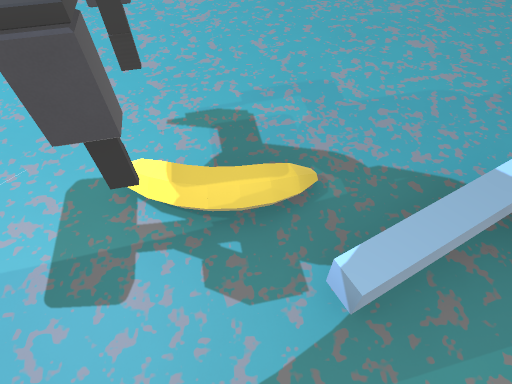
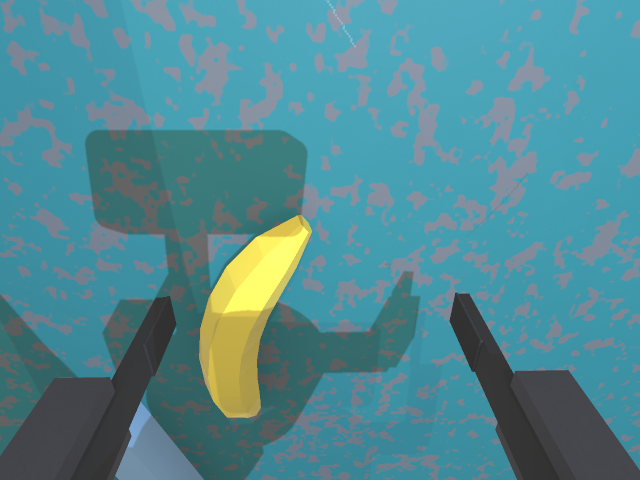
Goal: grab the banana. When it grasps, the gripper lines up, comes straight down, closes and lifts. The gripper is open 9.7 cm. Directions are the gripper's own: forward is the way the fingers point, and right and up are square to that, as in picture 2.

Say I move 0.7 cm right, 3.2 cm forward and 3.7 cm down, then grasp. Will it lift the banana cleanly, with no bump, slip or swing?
No

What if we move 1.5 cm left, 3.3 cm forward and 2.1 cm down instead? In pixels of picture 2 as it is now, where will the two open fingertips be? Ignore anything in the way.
(169, 300) and (387, 297)

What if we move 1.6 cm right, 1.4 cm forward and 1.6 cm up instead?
(221, 249) and (491, 247)

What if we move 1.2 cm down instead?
(178, 336) and (445, 333)
